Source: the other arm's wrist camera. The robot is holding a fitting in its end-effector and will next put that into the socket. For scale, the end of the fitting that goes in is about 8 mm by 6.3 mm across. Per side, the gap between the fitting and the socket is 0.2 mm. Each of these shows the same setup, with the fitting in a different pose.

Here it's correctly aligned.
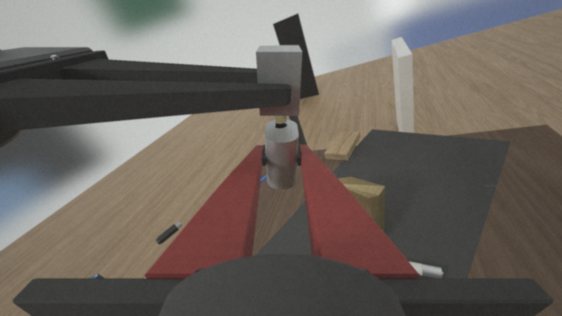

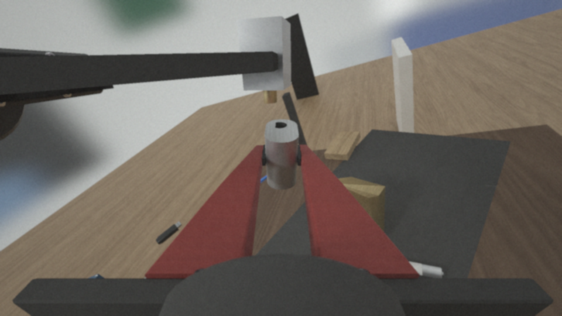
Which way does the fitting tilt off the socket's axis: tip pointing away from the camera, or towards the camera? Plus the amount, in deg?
towards, 10°
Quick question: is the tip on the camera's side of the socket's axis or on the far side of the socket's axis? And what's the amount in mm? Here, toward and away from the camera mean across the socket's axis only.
0 mm
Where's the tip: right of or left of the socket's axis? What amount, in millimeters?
left, 5 mm
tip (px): (269,102)
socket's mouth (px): (279,125)
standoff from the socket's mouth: 14 mm

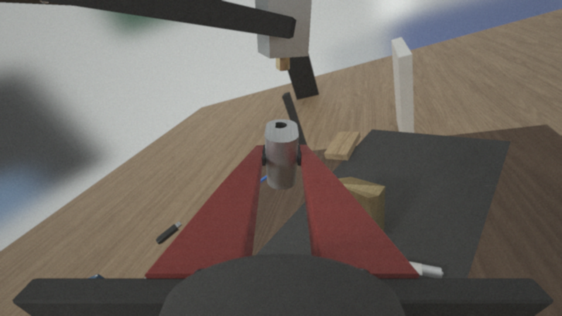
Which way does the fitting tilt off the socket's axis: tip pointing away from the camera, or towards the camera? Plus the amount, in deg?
0°
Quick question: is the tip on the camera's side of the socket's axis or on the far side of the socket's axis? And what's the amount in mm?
far side, 10 mm
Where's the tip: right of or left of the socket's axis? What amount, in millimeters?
right, 1 mm
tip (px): (281,69)
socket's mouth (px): (279,125)
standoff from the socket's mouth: 28 mm

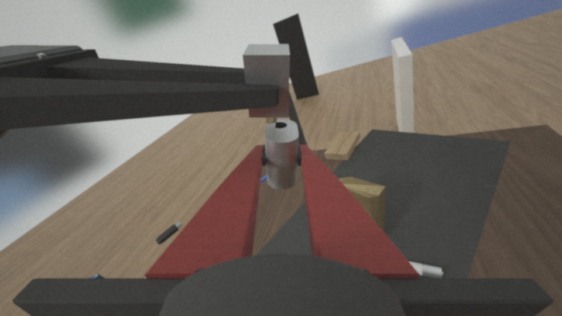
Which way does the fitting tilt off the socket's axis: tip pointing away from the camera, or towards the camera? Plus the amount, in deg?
away, 5°
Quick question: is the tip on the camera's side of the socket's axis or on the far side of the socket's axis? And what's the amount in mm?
0 mm
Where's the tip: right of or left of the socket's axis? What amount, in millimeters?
left, 5 mm
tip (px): (270,120)
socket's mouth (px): (279,125)
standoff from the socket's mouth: 3 mm

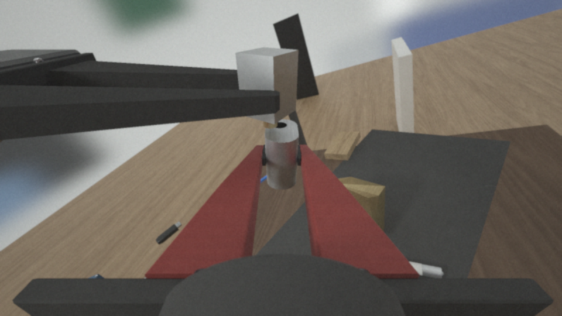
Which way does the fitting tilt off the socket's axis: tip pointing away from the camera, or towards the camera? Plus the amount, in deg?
0°
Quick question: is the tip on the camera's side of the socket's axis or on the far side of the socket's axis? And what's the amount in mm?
camera's side, 5 mm
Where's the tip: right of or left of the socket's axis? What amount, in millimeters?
left, 5 mm
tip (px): (270,125)
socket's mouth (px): (279,125)
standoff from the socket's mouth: 2 mm

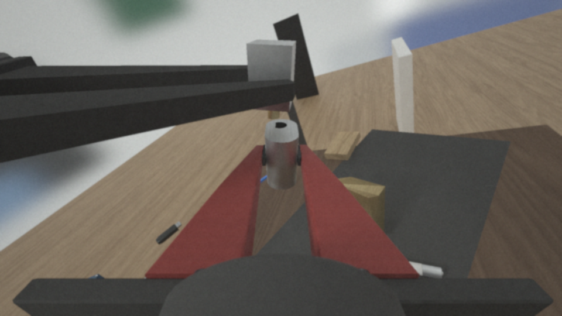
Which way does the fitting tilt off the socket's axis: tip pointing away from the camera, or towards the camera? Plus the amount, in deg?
towards, 1°
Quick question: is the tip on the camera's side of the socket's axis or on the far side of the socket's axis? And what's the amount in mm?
0 mm
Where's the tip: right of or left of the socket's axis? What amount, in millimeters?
left, 4 mm
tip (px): (272,116)
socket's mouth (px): (279,125)
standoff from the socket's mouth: 5 mm

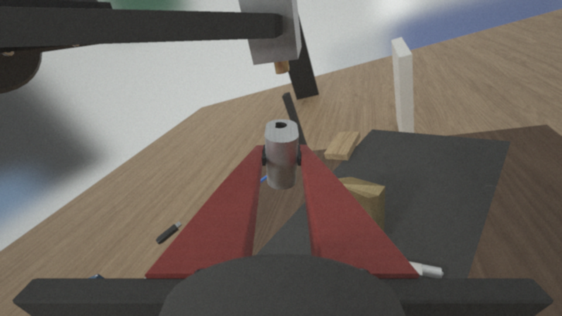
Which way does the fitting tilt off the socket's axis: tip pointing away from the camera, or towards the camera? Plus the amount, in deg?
away, 5°
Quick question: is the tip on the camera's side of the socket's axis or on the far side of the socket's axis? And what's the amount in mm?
camera's side, 1 mm
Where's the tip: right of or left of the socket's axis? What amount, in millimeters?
right, 1 mm
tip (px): (281,71)
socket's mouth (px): (279,125)
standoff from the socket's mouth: 29 mm
